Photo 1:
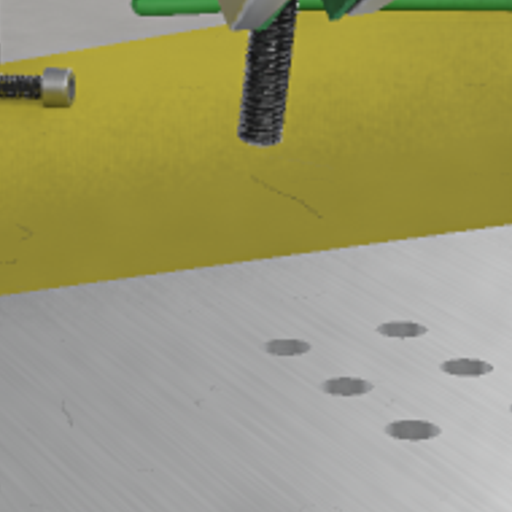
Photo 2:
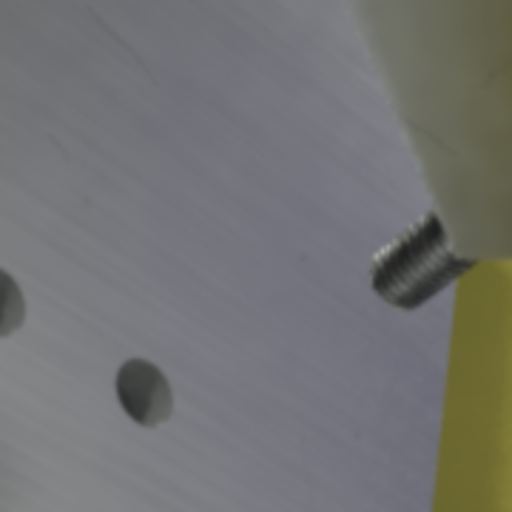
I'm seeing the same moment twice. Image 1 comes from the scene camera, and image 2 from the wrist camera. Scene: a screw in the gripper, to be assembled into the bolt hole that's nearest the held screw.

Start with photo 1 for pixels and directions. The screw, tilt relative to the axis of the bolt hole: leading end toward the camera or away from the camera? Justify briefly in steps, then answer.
If it were straight, the screw would be seen about 76° from end-on
It's seen about 65° from end-on
Its rear end leans 76 - 65 = 11° toward the camera, so its leading end points away from the camera
So: Away
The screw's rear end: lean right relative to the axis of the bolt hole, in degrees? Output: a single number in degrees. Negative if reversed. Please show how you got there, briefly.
Leading end at (259, 137)
10 mm back along its center line: (269, 52)
If it were straight, that would be at (258, 46)
The difference has a component of 10.7 px right
At about 9.47 px/mm, that's 10.7 / 9.47 = 1.1 mm
Its rear end leans asin(1.1 / 10) = 6° that way, so its leading end points left
So: +6
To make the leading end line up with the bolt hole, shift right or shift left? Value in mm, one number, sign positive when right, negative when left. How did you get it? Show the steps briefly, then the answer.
Leading end at (259, 137), bolt hole at (285, 347)
Gap along the axis ≈ 23.3 mm
Pushed straight in, it lands at (260, 343)
Its miss has a component of 25.0 px left
Scale that way ≈ 9.17 px/mm
Offset = 25.0 / 9.17 = 2.7 mm
So: +2.7
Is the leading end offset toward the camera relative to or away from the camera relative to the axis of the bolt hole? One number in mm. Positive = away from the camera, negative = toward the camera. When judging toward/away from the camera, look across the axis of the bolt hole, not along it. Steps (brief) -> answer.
Photo 1: leading end at (259, 137), bolt hole at (285, 347)
Photo 2: leading end at (395, 281), bolt hole at (144, 393)
Let g be the gap along the axis, d the offset away from photo 1's camera, and s the offset to the right in photo 1
s ≈ -2.7 mm
In photo 1 it looks 22.5 mm out along the axis: 0.95 g + 0.32 d = 22.5
In photo 2 it looks 0.6 mm across the axis (down is positive): 0.96 d + 0.28 s = 0.6
Solving: g = 23.2 mm, d = 1.4 mm
So: +1.4
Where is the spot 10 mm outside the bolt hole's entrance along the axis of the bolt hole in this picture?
(285, 259)
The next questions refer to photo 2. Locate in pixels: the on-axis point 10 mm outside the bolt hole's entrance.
(236, 348)
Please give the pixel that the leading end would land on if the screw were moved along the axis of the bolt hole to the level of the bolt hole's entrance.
(173, 387)
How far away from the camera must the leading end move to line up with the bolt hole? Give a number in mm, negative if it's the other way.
-3.0
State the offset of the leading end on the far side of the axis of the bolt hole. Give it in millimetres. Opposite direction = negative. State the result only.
+3.0
